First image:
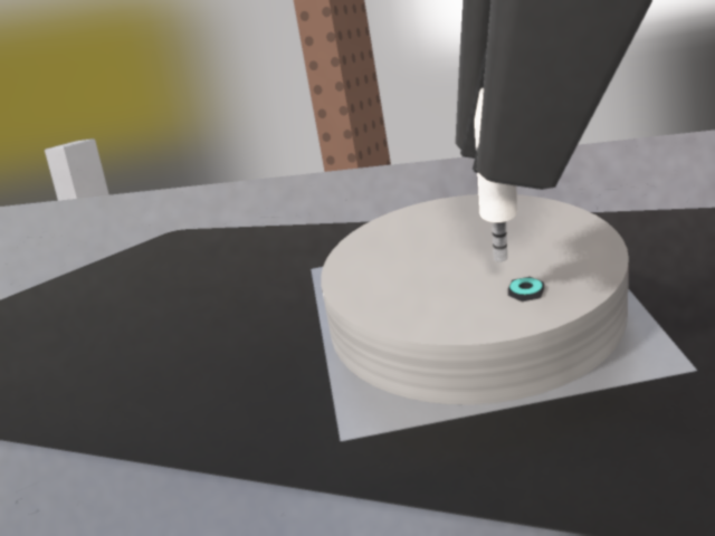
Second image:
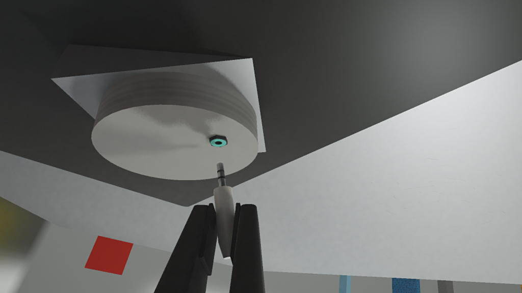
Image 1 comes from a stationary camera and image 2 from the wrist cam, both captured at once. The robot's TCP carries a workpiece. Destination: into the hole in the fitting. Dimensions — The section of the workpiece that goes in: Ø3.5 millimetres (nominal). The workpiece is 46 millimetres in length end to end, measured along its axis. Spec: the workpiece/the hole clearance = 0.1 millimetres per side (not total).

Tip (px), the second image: (219, 163)
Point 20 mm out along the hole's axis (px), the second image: (217, 179)
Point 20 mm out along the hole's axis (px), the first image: (522, 215)
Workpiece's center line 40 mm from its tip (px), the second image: (228, 244)
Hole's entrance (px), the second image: (218, 142)

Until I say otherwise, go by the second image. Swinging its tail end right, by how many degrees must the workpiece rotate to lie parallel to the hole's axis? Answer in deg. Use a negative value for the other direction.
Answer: -6.3
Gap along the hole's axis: 9 mm
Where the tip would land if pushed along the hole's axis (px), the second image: (220, 148)
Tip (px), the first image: (500, 259)
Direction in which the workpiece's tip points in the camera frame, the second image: [-0.16, -0.87, 0.47]
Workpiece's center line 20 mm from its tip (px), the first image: (497, 190)
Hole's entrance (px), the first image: (525, 285)

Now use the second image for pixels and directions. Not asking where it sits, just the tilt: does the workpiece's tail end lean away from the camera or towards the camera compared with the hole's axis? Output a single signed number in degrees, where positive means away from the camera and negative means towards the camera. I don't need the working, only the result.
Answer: -1.1
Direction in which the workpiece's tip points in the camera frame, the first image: [0.13, 0.81, 0.57]
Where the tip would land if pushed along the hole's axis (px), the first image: (502, 289)

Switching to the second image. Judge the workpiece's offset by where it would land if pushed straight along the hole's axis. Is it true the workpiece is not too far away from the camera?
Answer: No

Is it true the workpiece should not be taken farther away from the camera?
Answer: Yes

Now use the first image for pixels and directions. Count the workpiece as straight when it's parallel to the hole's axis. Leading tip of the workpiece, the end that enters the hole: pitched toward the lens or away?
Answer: Away

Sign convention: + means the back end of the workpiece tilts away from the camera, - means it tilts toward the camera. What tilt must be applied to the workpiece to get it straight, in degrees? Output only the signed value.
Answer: +6.2
